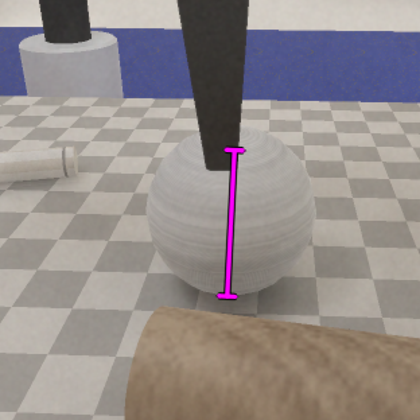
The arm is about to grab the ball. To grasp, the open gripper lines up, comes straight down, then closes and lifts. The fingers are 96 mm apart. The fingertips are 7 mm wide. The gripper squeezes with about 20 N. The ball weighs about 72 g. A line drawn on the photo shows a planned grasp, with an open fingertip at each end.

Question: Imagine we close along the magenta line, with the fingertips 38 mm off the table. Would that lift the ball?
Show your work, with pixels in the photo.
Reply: Open fingertips: [234, 150] and [227, 296]
Way in: clear.
The fingers overlap it by 23 mm from their tips.
Width at the pads: 57 mm
Once gripped, the pads press on it about 10° from head-on.
Weight: about 72 g
Center of mass: [231, 208], 1 mm horizontally from the middle of where it's gripped
The pads can hold that.
Answer: Yes
